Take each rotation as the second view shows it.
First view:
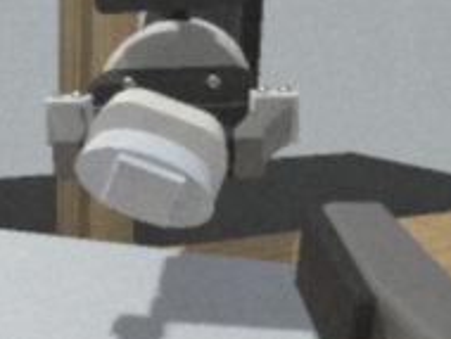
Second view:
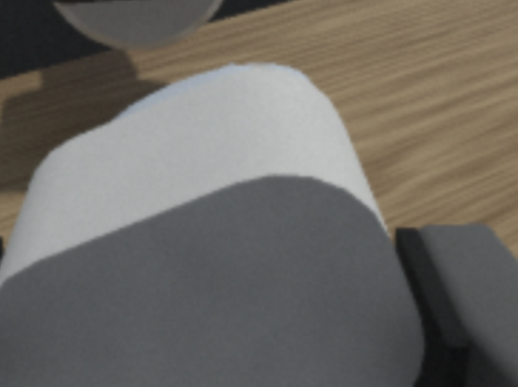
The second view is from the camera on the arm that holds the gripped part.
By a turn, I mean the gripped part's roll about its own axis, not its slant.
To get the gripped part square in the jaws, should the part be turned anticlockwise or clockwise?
Clockwise
